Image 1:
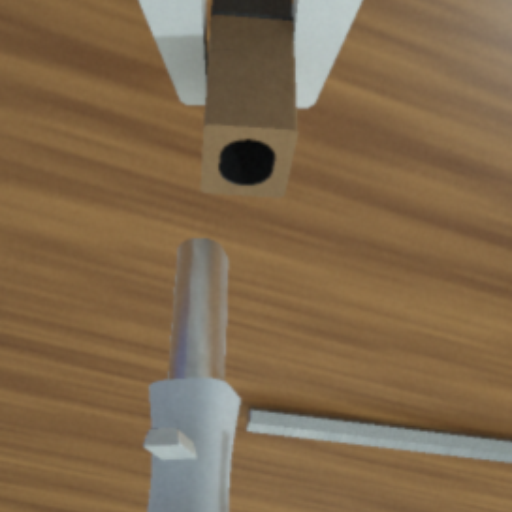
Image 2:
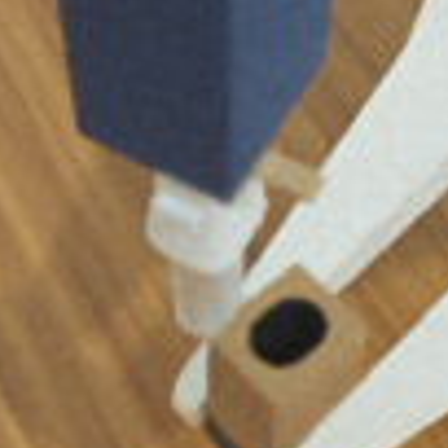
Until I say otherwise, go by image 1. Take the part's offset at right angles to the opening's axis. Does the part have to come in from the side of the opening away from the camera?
Yes

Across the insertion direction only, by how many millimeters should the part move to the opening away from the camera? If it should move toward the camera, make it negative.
-6.2 mm

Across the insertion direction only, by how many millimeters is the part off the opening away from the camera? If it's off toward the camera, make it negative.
+6.2 mm

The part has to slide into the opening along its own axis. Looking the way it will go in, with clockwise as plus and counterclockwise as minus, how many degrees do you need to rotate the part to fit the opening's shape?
+19°

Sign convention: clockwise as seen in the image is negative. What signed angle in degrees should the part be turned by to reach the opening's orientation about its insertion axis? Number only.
-19

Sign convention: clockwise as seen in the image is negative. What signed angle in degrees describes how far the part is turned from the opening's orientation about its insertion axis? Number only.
19

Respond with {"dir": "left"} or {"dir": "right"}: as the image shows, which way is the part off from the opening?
{"dir": "left"}

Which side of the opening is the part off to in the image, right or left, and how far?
Left, 4.4 mm

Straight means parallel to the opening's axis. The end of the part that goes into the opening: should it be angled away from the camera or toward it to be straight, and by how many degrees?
Away from the camera, 2°

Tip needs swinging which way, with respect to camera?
Away from the camera.
